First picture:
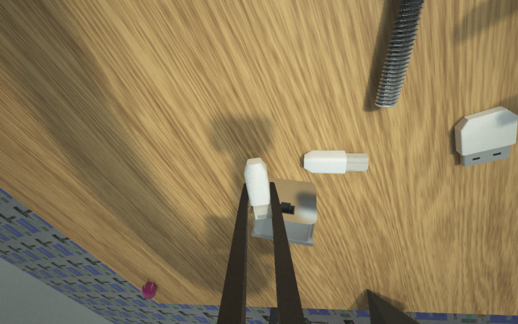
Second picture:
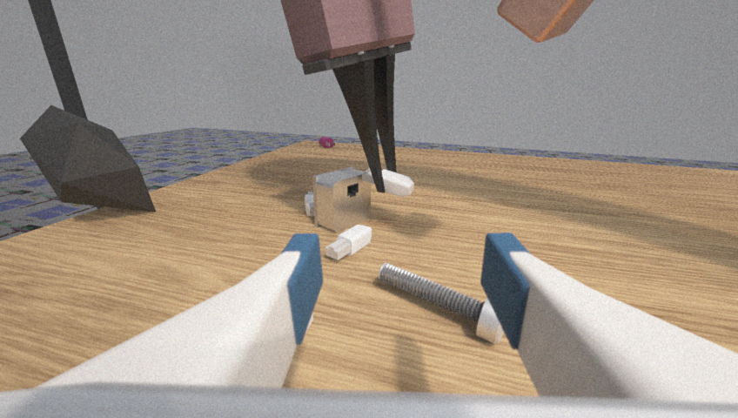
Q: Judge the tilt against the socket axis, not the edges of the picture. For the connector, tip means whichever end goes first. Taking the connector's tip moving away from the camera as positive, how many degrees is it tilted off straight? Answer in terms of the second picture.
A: -11°

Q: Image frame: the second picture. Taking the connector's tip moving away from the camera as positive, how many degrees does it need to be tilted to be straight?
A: 11°

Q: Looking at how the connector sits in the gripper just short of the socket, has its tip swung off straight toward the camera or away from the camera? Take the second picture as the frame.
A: Its tip has swung 11° toward the camera.

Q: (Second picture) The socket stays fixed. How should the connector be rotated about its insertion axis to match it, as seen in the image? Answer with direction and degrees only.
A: clockwise 12 degrees

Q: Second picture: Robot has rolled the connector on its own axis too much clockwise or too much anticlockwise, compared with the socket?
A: anticlockwise

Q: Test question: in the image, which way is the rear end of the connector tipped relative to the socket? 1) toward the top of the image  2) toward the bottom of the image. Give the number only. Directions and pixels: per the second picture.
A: 2

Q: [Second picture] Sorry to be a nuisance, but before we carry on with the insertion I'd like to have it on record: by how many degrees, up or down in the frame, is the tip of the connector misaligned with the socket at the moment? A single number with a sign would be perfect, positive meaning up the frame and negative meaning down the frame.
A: +3°

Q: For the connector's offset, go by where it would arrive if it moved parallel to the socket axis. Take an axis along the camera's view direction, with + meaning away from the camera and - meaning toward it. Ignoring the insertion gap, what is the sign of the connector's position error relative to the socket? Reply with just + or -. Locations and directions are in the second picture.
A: +

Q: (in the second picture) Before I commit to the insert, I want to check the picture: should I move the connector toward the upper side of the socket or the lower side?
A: Move it toward the lower side in the picture.

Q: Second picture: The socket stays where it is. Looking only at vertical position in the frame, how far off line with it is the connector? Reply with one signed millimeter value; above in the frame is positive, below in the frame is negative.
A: +15.8 mm
